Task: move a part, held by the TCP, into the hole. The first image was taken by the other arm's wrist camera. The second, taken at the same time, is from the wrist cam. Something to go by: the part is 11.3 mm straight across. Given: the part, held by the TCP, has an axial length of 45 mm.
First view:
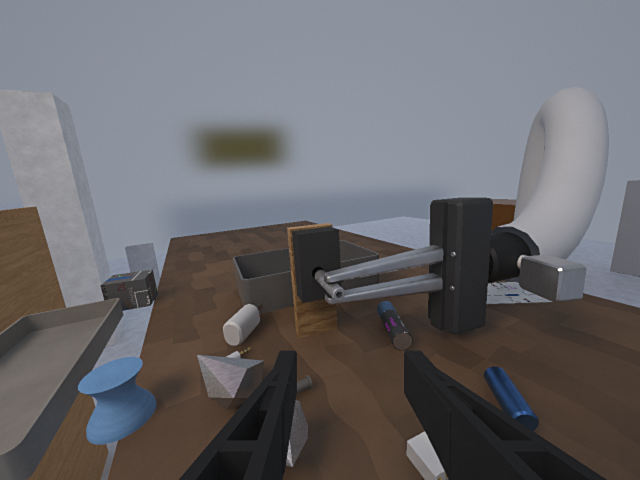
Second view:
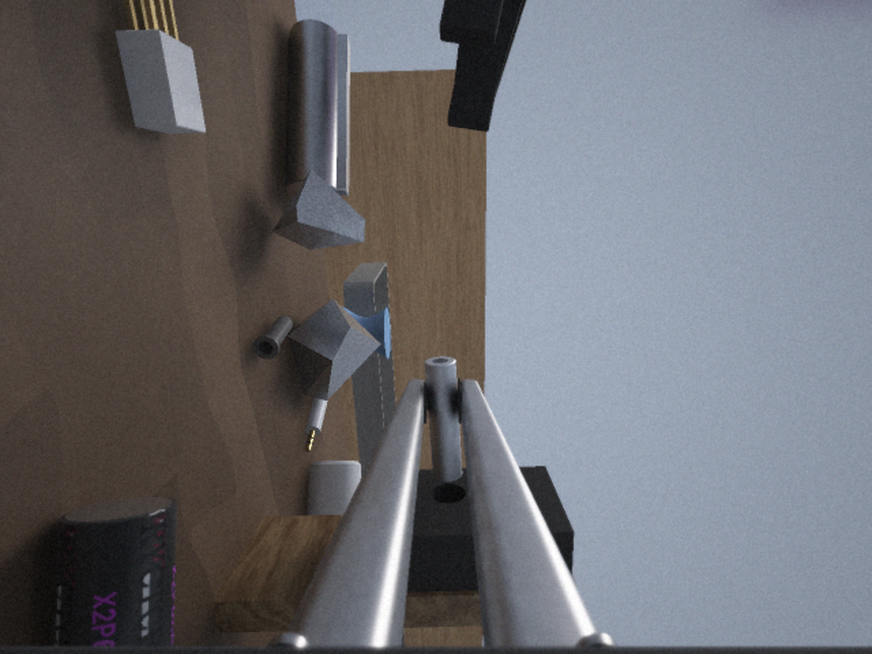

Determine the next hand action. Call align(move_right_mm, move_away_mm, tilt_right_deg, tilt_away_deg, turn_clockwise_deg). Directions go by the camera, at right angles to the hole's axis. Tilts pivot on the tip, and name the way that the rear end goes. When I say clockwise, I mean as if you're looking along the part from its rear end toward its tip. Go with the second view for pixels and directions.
align(0.1, -0.7, 2, 1, 0)
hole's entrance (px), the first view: (318, 272)
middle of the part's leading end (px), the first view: (320, 275)
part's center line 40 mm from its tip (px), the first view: (336, 292)
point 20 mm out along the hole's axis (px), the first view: (325, 279)
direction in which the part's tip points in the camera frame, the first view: [-0.34, -0.22, 0.91]
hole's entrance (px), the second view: (448, 493)
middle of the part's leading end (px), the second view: (447, 473)
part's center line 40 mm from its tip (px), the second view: (441, 375)
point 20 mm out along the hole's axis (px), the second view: (447, 445)
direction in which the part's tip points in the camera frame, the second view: [0.06, 0.97, 0.24]
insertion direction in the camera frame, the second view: [0.03, 0.97, 0.23]
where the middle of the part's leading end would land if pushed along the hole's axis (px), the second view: (448, 492)
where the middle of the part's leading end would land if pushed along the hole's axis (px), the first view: (317, 273)
